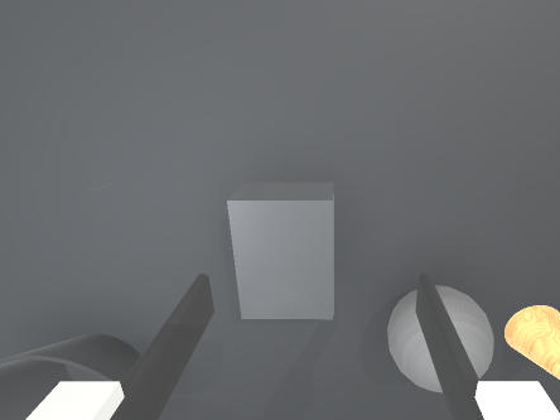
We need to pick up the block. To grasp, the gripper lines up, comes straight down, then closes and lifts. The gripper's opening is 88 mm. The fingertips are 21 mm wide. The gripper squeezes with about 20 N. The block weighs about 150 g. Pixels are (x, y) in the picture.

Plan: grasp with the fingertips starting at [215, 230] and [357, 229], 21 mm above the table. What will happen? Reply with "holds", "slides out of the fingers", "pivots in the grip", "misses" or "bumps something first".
holds
